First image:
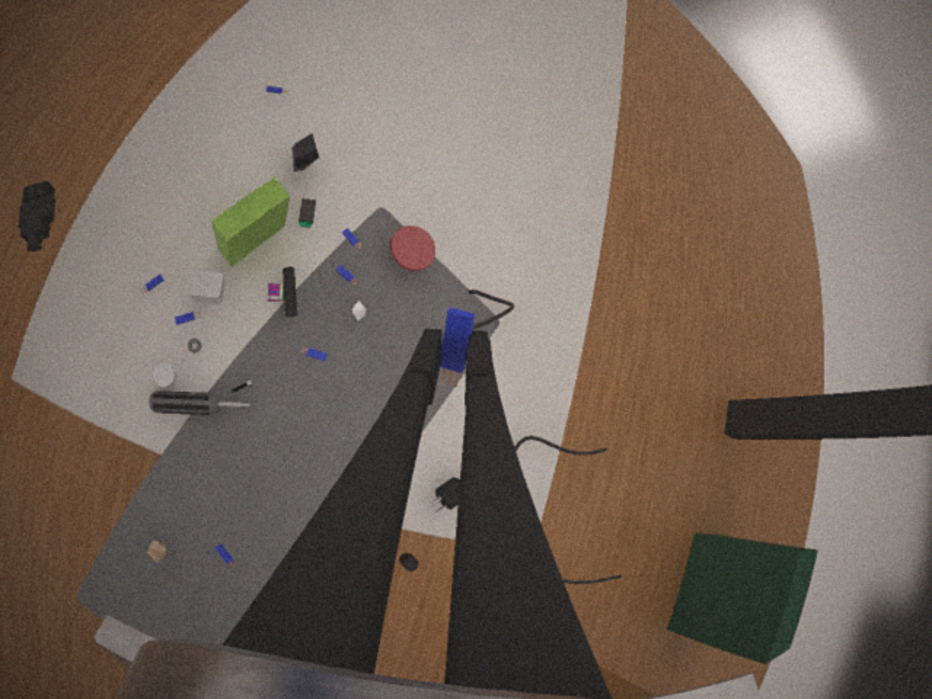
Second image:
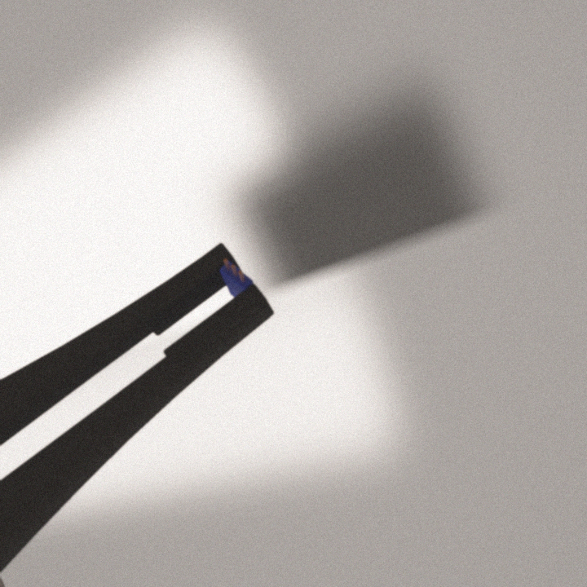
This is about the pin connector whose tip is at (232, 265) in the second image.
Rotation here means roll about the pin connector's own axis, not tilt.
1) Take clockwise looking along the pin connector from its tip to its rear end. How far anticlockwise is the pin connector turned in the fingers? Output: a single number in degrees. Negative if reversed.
14

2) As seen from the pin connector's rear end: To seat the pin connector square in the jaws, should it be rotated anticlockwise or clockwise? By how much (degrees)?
14 deg anticlockwise

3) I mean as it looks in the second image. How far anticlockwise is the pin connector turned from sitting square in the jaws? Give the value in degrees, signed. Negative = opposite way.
14
